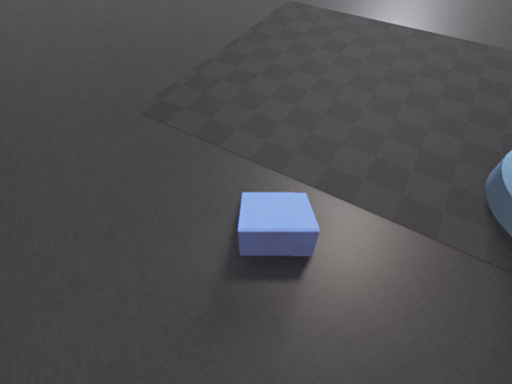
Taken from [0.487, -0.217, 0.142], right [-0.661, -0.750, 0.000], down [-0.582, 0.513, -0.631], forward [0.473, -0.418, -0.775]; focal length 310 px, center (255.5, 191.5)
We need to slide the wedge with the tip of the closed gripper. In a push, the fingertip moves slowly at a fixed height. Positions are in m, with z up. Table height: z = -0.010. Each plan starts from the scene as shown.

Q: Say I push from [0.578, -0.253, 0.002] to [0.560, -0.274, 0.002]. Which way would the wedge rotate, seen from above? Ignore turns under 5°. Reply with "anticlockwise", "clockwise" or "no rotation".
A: no rotation

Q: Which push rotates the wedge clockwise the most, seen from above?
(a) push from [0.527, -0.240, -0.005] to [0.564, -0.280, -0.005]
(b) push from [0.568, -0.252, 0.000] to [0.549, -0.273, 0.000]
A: (a)

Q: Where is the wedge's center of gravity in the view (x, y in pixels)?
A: [276, 223]
